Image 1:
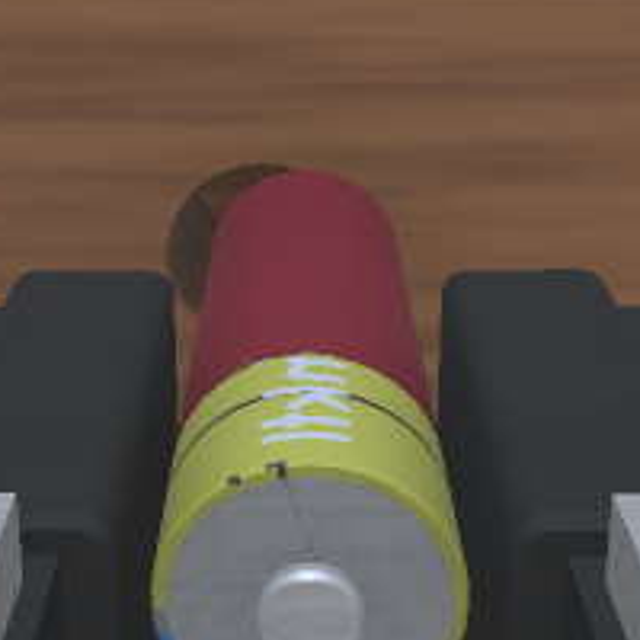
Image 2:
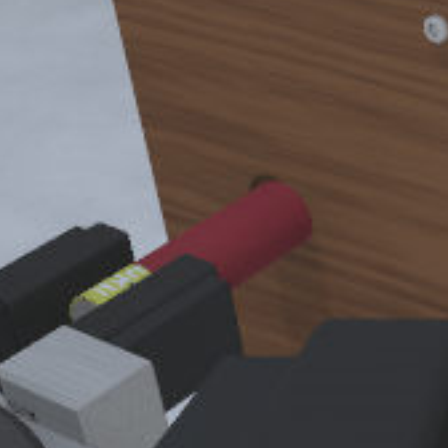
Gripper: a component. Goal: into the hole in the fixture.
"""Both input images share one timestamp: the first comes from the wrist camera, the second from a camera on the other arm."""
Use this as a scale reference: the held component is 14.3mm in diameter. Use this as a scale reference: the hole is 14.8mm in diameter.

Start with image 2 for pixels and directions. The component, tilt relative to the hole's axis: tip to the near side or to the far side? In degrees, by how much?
near side, 0.2 deg
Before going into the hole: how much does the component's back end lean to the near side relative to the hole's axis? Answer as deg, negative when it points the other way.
-0.2
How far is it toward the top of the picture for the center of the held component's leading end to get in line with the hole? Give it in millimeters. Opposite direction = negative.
+2.0
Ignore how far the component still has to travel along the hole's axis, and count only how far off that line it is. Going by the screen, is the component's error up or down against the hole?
The error is down on the screen.
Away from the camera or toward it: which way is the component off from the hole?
toward
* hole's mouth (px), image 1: x=262, y=257
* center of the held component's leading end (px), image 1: x=304, y=259
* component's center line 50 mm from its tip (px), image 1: x=309, y=608
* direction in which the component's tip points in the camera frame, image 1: [0.02, -0.34, 0.94]
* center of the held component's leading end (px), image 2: x=286, y=211
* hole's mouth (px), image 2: x=275, y=207
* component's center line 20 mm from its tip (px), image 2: x=216, y=256
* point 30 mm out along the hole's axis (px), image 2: x=167, y=274
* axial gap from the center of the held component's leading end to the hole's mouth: 0.2 mm
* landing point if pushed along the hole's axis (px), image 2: x=287, y=211
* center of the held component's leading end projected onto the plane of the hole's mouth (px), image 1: x=304, y=258
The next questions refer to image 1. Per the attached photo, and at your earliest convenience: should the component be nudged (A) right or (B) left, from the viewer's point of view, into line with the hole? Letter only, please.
B
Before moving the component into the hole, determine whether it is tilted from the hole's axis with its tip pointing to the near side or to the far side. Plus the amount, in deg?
near side, 0.3 deg
